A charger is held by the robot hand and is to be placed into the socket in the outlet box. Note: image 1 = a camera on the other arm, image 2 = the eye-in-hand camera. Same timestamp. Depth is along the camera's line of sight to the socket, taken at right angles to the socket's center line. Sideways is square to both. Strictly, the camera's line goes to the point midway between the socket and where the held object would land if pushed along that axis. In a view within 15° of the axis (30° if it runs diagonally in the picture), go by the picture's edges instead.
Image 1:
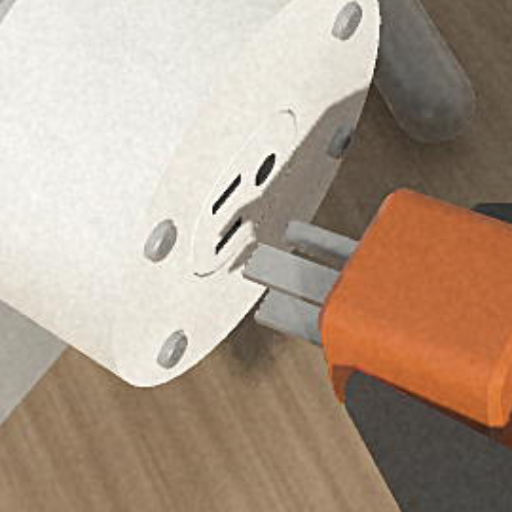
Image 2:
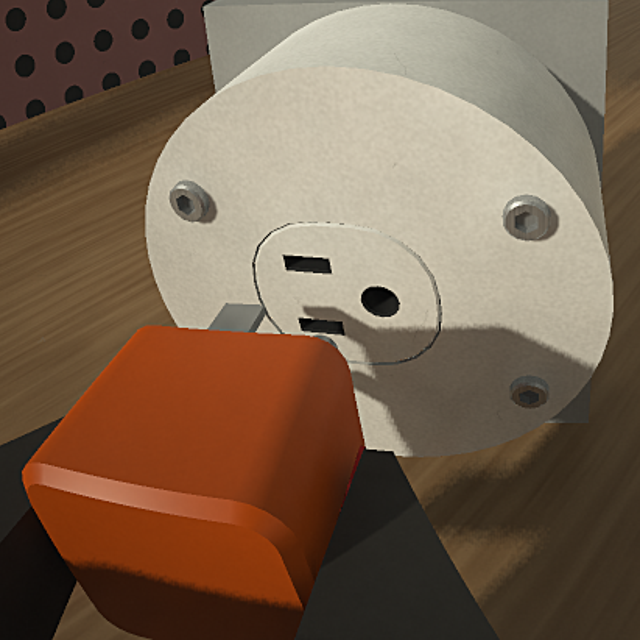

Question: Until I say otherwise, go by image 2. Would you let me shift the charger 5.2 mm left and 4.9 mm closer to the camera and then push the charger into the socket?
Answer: No. That move goes the wrong way. Swing the charger's tail end 11° farther from the camera, pivoting on its tip. Move the charger 5.2 mm right and 4.9 mm closer to the camera. Then slide it straight in.
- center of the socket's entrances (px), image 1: (245, 194)
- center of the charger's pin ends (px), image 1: (271, 258)
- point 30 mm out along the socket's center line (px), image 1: (399, 282)
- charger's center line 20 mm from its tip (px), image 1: (380, 299)
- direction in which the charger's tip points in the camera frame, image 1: [-0.84, -0.28, 0.47]
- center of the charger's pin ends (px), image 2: (286, 344)
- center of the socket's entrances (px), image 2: (344, 299)
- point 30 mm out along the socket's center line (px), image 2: (284, 443)
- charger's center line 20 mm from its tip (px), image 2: (246, 427)
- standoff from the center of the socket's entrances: 10.0 mm
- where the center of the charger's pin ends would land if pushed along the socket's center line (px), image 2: (306, 304)
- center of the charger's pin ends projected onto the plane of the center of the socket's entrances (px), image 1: (221, 228)

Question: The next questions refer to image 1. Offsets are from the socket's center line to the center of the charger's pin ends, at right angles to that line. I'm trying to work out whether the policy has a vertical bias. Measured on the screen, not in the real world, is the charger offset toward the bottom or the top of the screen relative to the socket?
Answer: Bottom

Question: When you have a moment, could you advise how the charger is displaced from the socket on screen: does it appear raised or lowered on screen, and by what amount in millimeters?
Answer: Lowered, 7.0 mm
